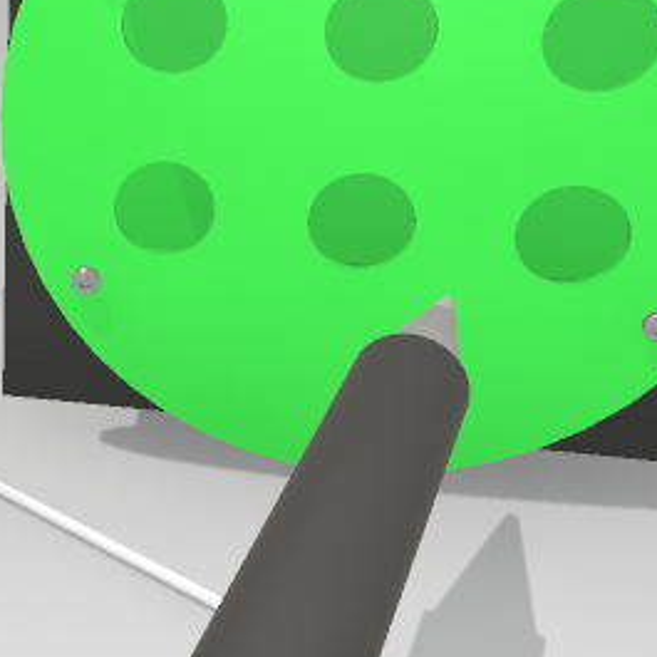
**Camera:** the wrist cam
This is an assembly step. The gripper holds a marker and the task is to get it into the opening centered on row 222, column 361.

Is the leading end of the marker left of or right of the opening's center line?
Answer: right
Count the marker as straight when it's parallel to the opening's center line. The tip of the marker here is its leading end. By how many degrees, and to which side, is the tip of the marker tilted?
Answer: 14° to the right
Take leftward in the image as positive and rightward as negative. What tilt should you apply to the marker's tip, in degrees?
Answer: 14°
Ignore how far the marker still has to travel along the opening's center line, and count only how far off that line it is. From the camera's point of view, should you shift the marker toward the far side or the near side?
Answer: The near side
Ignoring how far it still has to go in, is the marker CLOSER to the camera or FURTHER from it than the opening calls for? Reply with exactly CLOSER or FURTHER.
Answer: FURTHER
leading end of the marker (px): [448, 300]
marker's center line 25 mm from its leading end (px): [422, 357]
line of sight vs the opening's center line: 19°
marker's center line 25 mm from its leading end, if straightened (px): [469, 362]
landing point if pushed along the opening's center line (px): [440, 276]
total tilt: 15°
